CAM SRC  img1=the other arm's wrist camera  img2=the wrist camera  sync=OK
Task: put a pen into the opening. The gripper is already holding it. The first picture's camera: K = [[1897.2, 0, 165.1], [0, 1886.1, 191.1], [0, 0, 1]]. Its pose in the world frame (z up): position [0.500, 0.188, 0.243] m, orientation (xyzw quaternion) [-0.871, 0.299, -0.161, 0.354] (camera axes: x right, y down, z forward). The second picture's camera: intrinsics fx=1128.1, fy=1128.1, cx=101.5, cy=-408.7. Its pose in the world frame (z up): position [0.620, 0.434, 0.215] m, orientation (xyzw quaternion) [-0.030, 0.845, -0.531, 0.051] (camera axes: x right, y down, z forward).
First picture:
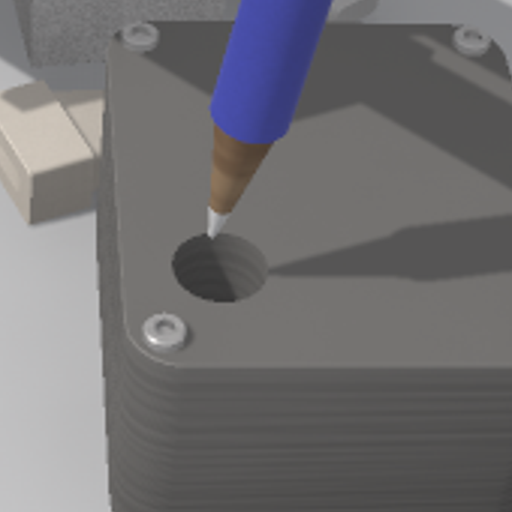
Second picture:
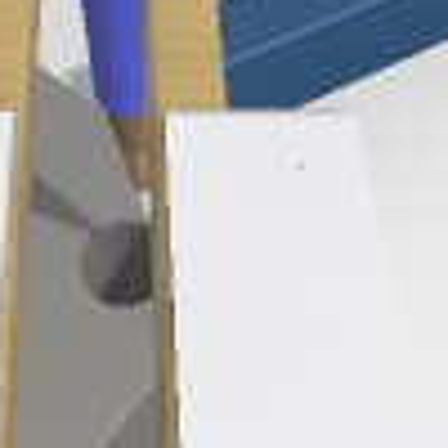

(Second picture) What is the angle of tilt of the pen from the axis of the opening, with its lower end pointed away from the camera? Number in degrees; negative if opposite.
-7
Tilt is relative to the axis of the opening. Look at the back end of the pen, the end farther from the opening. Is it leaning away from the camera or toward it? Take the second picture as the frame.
Away
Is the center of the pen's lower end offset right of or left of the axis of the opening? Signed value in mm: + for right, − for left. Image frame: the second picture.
4.0
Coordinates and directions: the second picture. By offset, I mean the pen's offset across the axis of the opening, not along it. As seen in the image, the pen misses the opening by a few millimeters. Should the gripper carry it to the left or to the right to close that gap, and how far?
To the left, 4.0 mm
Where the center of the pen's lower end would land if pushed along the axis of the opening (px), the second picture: (149, 256)
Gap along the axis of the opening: 10.2 mm
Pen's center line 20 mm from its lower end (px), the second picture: (133, 110)
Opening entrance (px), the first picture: (220, 266)
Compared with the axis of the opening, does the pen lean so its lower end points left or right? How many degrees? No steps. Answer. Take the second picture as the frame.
3° right
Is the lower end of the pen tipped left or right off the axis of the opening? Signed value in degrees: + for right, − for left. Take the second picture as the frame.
3
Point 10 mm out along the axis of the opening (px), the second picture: (121, 220)
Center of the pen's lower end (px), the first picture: (212, 234)
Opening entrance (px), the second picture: (124, 262)
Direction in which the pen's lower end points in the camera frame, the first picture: [-0.19, 0.67, 0.71]
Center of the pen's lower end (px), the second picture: (147, 213)
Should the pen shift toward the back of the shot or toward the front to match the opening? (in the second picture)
Toward the front
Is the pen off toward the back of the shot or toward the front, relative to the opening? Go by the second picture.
Toward the back
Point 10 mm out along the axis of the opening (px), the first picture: (226, 219)
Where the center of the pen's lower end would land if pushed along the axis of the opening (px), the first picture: (206, 283)
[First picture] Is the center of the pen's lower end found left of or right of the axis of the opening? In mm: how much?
1.7 mm left
